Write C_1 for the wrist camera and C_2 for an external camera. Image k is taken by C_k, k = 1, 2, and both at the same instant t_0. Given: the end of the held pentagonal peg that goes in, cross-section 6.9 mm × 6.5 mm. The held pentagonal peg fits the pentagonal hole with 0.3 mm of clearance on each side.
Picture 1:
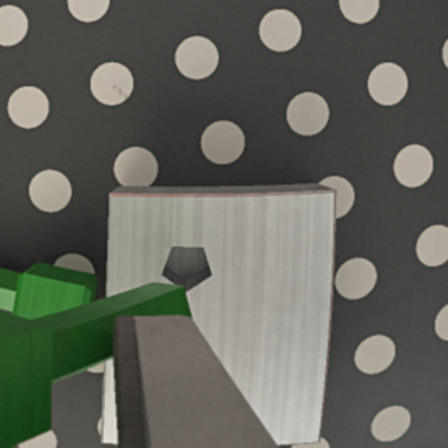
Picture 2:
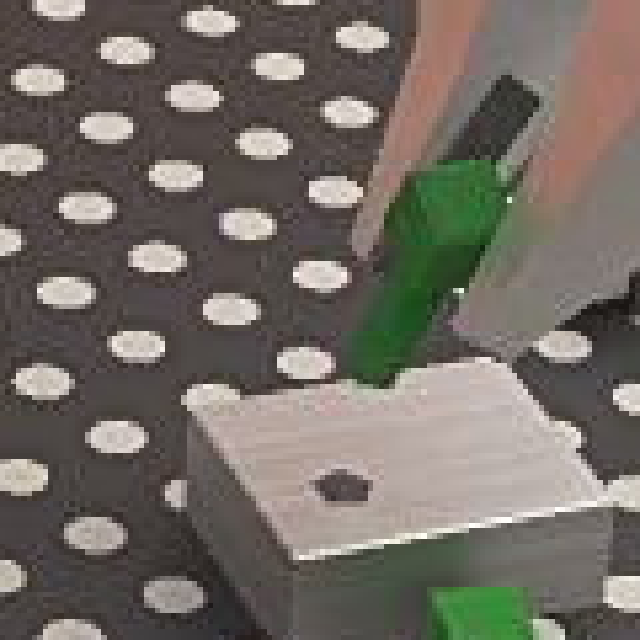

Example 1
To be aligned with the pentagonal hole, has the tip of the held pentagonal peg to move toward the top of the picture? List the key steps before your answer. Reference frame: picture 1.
Tip at (167, 306), pentagonal hole at (187, 267)
Gap along the axis ≈ 18.1 mm
Pushed straight in, it lands at (172, 275)
Its miss has a component of 8.2 px toward the bottom of the picture
Scale that way ≈ 6.43 px/mm
Offset = 8.2 / 6.43 = 1.3 mm
Final answer: Yes
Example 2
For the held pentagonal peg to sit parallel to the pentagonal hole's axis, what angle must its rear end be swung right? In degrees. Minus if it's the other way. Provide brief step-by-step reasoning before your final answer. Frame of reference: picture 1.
Tip at (167, 306)
20 mm back along its center line: (57, 348)
If it were straight, that would be at (159, 360)
The difference has a component of 106.3 px left
At about 10.85 px/mm, that's 106.3 / 10.85 = 9.8 mm
Its rear end leans asin(9.8 / 20) = 29° that way, so its tip points right
Final answer: +29
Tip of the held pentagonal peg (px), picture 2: (372, 366)
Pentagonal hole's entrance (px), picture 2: (343, 488)
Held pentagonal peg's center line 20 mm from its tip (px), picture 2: (422, 279)
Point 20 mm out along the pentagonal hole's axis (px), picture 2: (356, 344)
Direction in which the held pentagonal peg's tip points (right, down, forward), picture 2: [-0.25, 0.36, 0.90]
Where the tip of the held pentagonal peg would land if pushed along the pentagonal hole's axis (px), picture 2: (360, 495)
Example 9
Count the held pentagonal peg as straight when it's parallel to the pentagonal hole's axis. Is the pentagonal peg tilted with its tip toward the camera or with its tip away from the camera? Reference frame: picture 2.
It's tilted 26° with its tip away from the camera.
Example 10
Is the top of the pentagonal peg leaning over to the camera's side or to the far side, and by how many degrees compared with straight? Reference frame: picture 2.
To the camera's side, 26 degrees.
